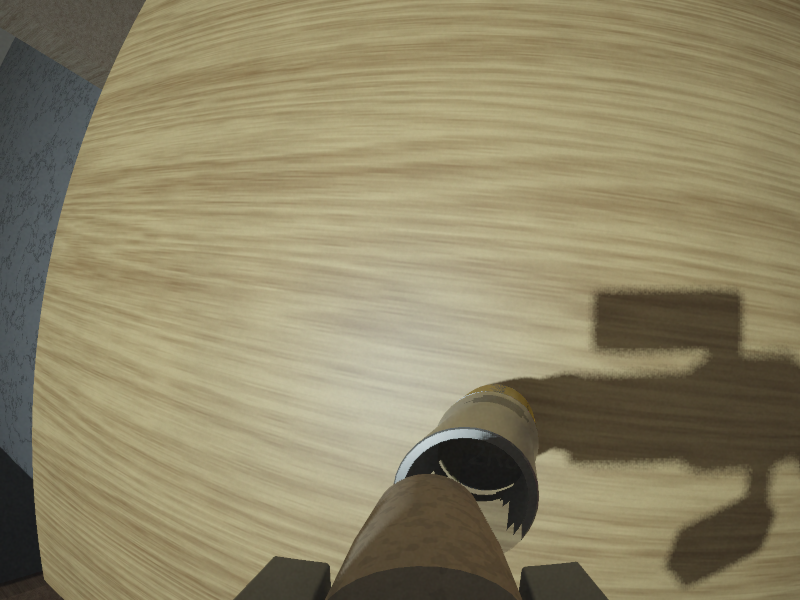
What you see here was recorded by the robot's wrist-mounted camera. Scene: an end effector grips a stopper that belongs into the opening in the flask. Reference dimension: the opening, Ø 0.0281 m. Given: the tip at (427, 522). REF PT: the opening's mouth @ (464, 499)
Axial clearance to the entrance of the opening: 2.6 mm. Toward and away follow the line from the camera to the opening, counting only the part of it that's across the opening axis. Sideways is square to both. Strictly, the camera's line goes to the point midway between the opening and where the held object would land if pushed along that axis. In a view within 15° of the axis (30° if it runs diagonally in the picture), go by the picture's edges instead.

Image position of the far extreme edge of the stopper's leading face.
(406, 562)
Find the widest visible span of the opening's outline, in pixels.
126
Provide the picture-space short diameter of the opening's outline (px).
116
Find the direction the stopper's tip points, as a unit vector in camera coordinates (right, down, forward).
[0.07, 0.06, 1.00]
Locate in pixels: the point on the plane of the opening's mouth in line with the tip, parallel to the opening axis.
(429, 518)
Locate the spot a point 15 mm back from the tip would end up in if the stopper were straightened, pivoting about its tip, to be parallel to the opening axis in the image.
(410, 549)
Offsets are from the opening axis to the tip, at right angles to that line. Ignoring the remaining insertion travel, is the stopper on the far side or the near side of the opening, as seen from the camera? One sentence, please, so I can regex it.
It is on the far side.
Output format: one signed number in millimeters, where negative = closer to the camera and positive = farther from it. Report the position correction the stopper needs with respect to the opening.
-7.8
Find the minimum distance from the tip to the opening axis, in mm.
9.2
